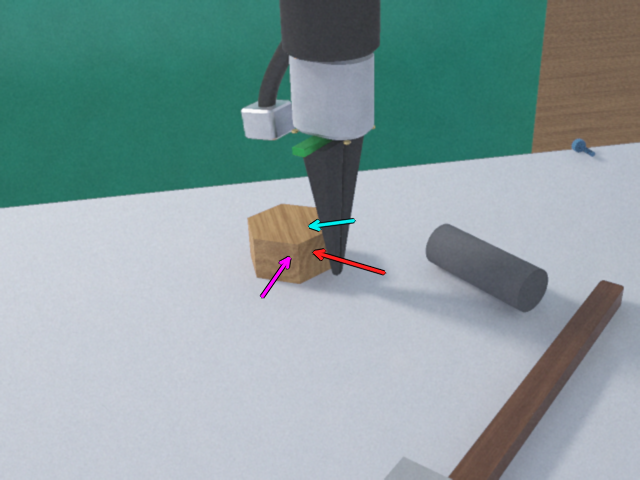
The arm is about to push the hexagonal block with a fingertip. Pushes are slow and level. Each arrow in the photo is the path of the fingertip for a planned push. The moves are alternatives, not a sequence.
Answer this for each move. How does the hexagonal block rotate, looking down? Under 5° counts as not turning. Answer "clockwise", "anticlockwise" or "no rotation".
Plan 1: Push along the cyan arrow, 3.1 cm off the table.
no rotation
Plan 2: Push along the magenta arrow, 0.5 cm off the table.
no rotation
